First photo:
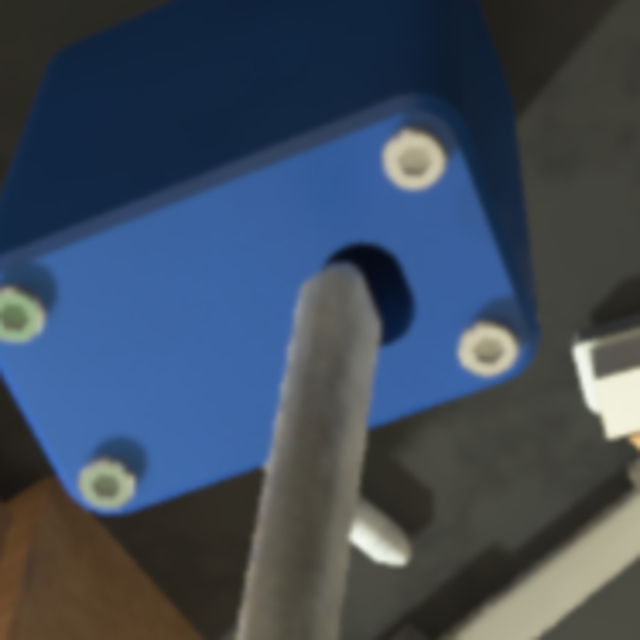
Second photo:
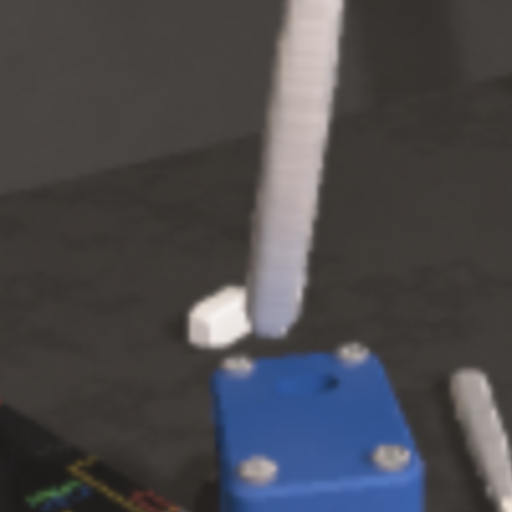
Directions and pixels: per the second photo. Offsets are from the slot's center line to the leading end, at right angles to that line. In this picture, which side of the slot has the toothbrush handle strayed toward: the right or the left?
It has strayed toward the left.
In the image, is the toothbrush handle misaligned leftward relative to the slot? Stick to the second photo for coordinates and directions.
Yes
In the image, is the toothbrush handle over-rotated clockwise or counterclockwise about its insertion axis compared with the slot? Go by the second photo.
clockwise
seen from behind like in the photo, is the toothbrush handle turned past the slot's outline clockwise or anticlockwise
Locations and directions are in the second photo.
clockwise
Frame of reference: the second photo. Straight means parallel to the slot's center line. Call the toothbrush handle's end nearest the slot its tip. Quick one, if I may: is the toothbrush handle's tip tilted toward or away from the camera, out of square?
Away
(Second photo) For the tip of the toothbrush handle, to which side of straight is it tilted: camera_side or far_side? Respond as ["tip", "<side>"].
["tip", "far_side"]
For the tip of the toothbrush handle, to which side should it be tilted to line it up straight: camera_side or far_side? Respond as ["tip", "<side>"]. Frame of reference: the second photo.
["tip", "camera_side"]
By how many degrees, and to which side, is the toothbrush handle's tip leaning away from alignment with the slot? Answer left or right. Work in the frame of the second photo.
10 degrees, left
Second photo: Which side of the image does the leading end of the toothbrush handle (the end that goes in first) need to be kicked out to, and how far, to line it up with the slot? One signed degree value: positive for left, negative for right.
-10°
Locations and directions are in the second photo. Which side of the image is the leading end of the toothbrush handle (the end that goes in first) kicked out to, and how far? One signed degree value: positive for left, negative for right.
10°
